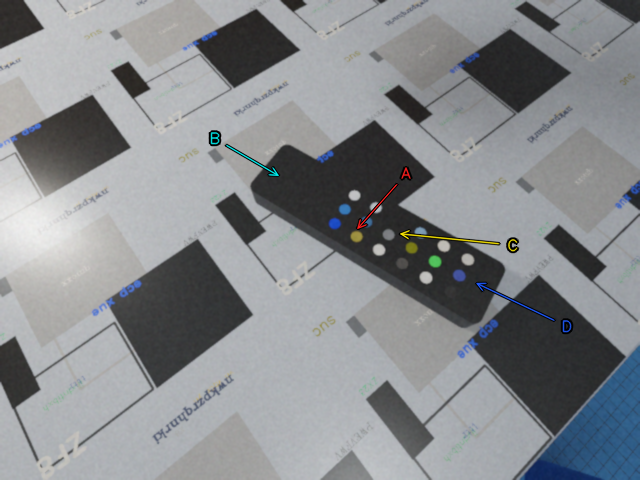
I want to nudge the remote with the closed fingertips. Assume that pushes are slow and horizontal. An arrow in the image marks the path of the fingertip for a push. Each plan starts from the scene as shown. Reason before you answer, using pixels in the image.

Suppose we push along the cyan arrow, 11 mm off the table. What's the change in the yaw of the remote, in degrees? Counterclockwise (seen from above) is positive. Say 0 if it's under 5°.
Center of mass: (370, 230)
Path: (226, 145) to (277, 175)
The line of the push goes through the center of mass.
That leaves almost no lever to turn it.
Answer: 0

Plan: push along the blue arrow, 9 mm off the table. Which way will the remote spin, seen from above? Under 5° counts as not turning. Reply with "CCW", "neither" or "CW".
Center of mass: (370, 230)
Path: (554, 320) to (477, 283)
Looking along the push, its line passes 1 mm left of the center of mass.
That leaves almost no lever to turn it.
Answer: neither
